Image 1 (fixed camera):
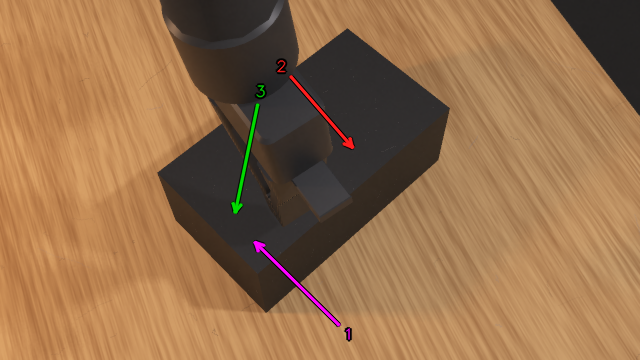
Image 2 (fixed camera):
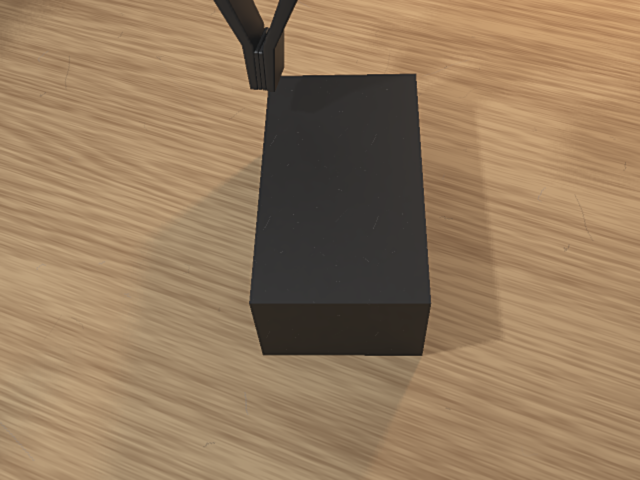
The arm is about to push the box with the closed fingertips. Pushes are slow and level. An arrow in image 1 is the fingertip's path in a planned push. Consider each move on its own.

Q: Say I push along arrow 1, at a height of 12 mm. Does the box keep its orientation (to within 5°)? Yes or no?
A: No

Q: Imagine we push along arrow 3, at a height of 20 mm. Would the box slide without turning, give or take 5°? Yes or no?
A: No
